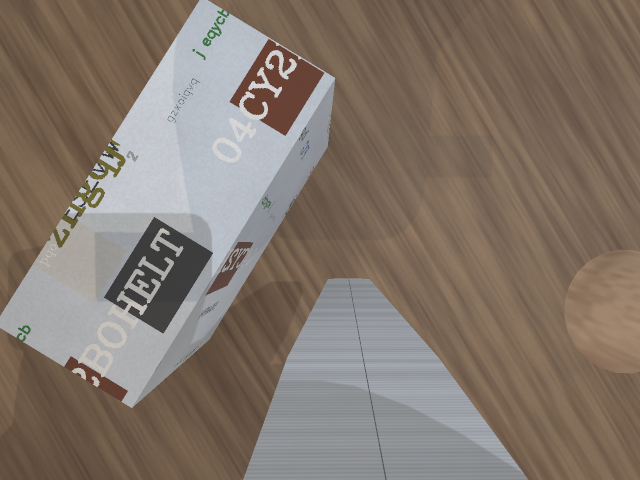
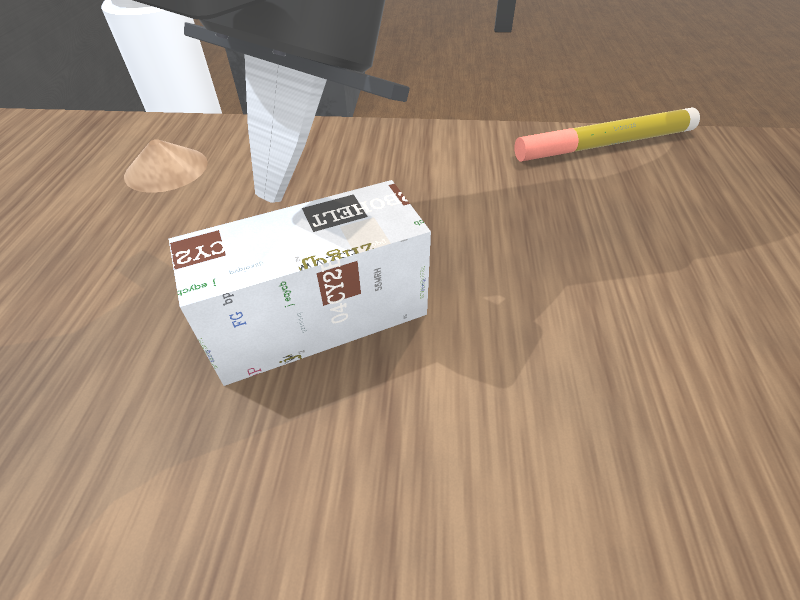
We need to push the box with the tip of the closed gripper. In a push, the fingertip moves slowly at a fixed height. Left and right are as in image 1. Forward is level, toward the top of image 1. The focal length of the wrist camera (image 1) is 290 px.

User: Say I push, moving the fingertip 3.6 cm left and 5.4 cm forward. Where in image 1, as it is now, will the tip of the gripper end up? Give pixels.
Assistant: [236, 116]

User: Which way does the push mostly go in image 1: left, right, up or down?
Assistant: up

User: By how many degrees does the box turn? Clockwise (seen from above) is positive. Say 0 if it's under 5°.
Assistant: -31
